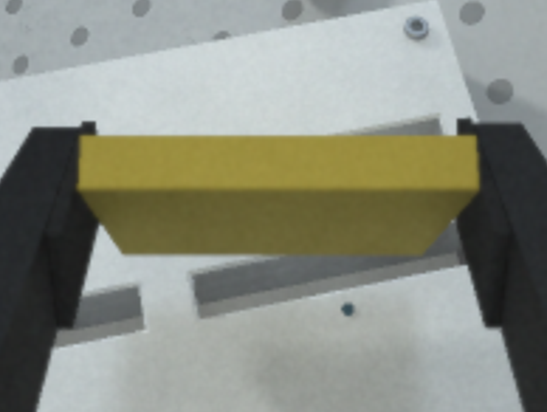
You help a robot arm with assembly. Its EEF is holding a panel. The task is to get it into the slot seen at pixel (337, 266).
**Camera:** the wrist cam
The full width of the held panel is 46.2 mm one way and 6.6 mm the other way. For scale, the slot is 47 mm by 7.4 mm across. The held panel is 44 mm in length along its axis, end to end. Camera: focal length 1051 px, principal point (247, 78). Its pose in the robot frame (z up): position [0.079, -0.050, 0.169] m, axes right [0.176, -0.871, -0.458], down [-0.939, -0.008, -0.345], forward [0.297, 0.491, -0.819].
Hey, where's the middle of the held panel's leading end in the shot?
(271, 233)
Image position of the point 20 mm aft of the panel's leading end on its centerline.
(274, 206)
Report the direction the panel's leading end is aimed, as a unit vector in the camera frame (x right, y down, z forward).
[0.00, 0.33, 0.94]
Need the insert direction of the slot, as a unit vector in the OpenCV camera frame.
[0.04, 0.47, 0.88]
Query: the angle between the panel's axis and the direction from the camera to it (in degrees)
10.9
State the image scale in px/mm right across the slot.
6.2
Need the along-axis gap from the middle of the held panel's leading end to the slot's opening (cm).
0.96
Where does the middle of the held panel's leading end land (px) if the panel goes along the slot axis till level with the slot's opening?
(272, 254)
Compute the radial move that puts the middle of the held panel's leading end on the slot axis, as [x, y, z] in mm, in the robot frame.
[-0.3, -9.8, -4.3]
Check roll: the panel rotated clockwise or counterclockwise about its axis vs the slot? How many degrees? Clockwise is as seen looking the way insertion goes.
11.4 degrees clockwise
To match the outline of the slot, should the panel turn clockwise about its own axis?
no
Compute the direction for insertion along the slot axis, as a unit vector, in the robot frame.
[-0.18, 0.40, -0.90]
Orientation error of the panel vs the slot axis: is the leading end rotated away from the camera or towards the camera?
away
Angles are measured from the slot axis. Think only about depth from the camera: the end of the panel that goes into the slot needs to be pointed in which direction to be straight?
Toward the camera
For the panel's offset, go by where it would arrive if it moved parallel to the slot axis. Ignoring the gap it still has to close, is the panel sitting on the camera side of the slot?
No
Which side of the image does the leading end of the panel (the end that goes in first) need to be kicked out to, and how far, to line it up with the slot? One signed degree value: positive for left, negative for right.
-2.3°
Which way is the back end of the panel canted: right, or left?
It's canted right.
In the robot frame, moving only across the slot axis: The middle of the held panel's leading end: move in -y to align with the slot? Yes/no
yes
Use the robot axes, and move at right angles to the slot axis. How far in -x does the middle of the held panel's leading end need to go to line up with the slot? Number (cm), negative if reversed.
0.03
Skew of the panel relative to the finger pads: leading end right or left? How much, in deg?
1.3 degrees left
